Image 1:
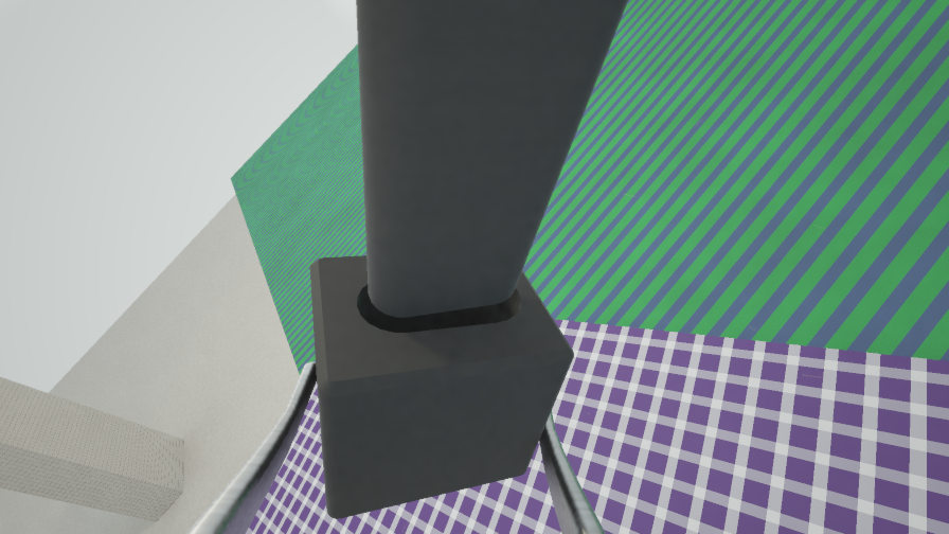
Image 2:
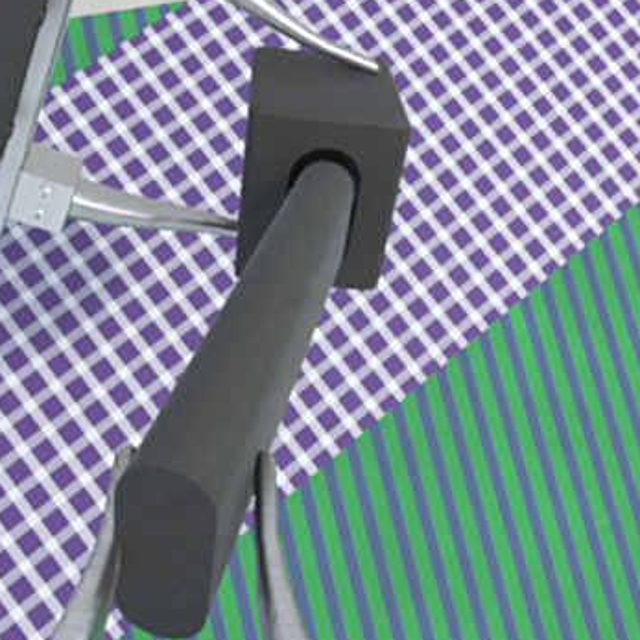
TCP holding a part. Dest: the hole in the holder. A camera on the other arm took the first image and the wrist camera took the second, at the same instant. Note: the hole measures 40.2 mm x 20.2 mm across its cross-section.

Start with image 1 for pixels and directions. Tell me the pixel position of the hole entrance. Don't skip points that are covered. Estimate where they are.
(442, 298)
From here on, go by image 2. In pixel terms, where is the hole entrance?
(319, 213)
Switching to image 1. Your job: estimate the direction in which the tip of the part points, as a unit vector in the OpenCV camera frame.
[-0.16, 0.61, 0.78]
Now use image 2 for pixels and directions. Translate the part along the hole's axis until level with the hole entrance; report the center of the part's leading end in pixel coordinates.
(319, 213)
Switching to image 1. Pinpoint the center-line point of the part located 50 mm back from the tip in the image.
(480, 87)
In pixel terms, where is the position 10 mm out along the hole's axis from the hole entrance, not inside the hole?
(447, 265)
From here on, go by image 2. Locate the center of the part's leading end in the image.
(320, 221)
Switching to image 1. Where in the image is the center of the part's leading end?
(444, 283)
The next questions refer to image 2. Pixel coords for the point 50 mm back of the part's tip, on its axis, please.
(278, 311)
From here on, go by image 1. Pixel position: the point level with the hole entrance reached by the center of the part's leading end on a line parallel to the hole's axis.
(442, 298)
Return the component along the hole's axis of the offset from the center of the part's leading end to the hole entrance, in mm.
5 mm
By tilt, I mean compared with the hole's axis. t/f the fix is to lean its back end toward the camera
false
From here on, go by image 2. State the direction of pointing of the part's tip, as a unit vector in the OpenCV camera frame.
[0.24, -0.45, 0.86]
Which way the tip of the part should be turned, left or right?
It should be turned to the left.
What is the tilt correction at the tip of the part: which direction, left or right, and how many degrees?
Left, 13°
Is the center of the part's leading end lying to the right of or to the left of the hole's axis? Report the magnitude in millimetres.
0 mm
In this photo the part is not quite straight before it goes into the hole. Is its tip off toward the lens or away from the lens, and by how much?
Away from the lens, 7°
